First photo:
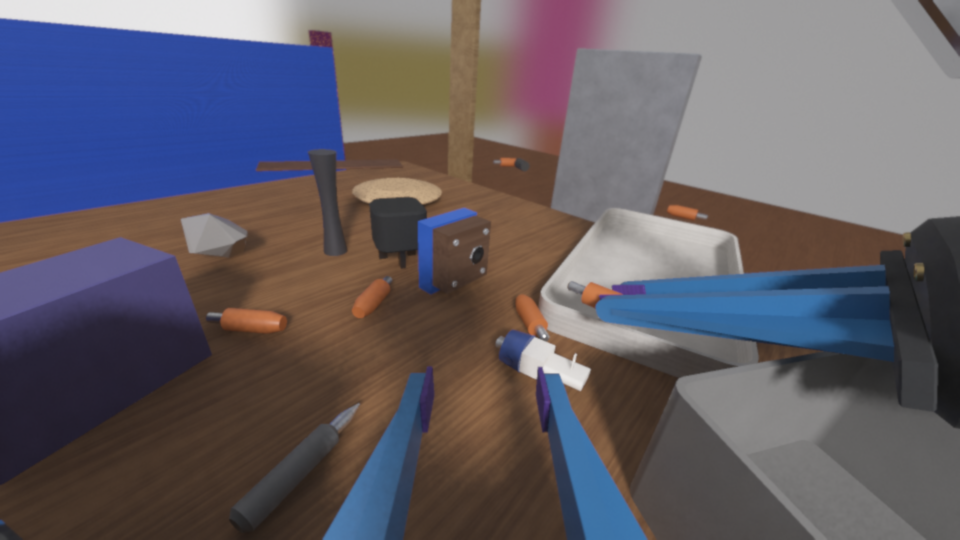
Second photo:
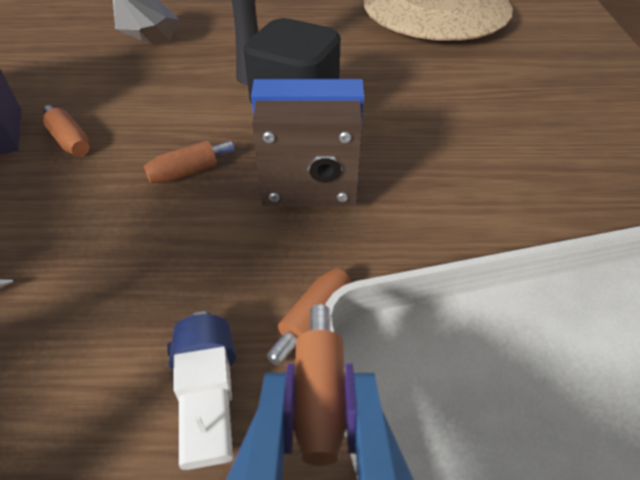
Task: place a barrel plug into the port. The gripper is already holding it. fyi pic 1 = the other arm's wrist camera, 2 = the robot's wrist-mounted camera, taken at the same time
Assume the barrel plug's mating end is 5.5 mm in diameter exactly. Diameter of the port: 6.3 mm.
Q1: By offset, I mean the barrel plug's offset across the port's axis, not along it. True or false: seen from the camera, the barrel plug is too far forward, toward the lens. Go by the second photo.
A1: True
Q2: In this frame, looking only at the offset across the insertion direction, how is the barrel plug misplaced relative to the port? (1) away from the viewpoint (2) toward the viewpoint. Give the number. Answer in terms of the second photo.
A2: 2
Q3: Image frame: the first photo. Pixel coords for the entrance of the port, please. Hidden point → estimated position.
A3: (477, 255)
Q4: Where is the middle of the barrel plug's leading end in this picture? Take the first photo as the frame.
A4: (569, 285)
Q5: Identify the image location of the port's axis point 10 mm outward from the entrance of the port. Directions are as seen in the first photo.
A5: (489, 260)
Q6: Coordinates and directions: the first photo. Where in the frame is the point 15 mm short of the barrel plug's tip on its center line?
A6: (594, 295)
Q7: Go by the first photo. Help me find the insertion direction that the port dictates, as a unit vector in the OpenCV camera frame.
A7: [-0.75, -0.37, 0.55]
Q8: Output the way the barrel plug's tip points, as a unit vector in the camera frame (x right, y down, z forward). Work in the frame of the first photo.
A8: [-0.75, -0.35, 0.56]
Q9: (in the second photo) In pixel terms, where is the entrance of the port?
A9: (325, 170)
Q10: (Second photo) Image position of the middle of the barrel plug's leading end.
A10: (320, 307)
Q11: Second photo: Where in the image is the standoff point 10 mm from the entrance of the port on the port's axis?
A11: (325, 188)
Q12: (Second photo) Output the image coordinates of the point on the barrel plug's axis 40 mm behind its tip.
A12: (319, 457)
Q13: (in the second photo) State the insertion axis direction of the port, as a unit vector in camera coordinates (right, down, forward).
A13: [0.00, -0.74, 0.67]
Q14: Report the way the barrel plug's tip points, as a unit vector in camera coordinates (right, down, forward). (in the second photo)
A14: [0.00, -0.72, 0.69]
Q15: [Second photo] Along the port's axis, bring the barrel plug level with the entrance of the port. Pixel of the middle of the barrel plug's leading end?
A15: (320, 151)
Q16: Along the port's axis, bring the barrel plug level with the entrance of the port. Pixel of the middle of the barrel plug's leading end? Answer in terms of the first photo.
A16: (476, 243)
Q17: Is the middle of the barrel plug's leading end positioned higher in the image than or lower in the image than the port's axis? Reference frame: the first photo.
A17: Higher
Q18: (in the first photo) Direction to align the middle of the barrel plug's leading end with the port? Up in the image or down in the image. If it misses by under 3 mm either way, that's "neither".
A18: Down
